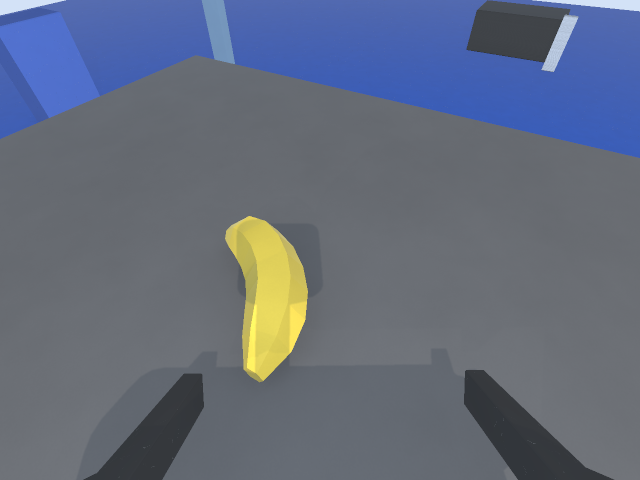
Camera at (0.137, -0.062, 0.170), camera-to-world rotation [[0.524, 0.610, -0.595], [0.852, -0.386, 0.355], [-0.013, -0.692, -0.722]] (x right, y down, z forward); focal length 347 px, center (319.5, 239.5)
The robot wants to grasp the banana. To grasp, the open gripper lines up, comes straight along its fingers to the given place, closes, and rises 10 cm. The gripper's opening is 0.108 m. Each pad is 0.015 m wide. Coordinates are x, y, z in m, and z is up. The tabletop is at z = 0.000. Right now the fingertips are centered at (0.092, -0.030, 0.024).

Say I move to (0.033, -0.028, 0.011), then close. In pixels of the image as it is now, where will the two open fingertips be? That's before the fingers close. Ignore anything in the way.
(177, 304) and (376, 302)

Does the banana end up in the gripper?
Yes.

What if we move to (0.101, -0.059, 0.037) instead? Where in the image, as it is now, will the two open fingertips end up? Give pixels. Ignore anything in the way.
(120, 445) and (436, 441)
